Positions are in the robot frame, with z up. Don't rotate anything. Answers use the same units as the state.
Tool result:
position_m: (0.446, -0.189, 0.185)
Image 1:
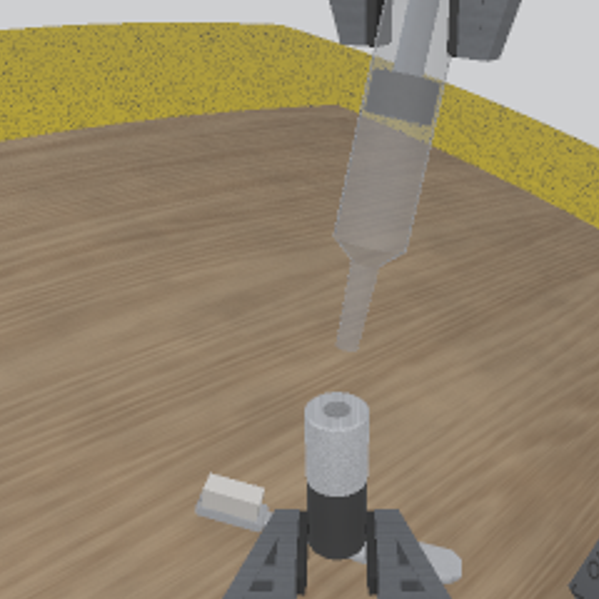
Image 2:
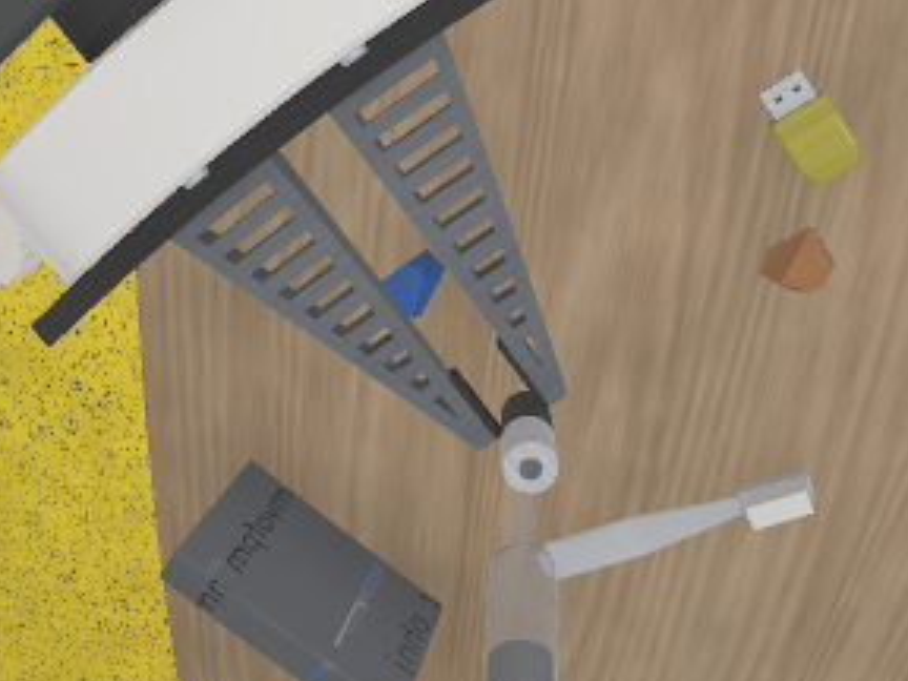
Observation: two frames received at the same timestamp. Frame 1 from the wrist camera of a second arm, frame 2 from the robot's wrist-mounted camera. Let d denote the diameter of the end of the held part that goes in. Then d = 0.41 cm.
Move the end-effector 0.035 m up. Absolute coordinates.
(0.446, -0.189, 0.220)
